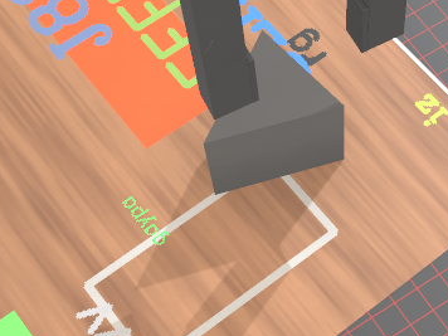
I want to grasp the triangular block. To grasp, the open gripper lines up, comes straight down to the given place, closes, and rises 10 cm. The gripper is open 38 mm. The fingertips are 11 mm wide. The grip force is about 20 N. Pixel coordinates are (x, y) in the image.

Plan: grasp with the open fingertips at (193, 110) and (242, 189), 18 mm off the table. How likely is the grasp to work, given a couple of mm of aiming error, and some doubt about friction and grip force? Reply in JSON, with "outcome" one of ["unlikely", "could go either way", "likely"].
{"outcome": "could go either way"}
